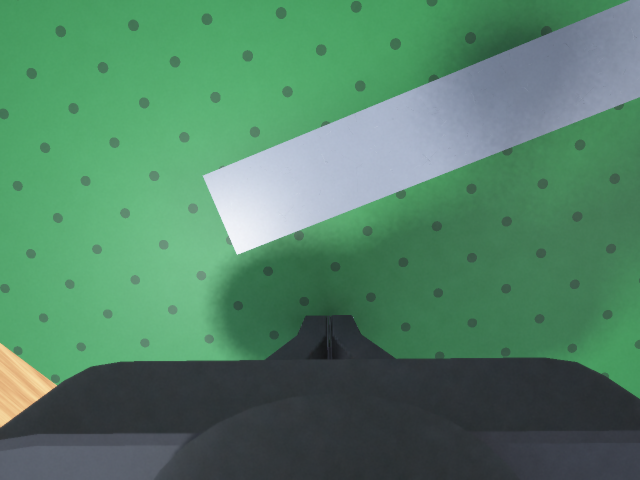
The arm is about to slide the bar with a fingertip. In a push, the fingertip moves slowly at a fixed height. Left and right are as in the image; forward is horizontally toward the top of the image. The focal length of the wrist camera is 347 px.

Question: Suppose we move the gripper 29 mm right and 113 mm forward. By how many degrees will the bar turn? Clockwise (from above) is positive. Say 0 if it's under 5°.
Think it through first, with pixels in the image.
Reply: The push goes from [329, 337] to [404, 58].
In the image, it goes mostly up.
The center of mass is at [414, 139]. Projected to the push's height, it's at [407, 143].
The push's line passes left of the center of mass.
Pushing up, left of the center of mass, turns it clockwise.
Answer: 21
